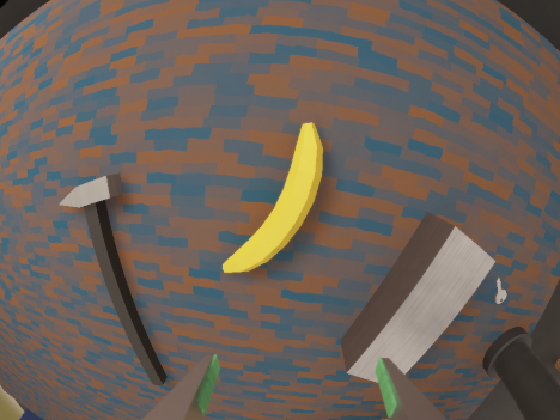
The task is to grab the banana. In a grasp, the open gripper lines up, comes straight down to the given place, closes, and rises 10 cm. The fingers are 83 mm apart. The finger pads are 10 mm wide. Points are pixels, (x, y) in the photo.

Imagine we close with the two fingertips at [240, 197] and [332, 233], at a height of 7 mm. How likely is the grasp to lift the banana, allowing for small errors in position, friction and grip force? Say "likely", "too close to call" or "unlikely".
likely
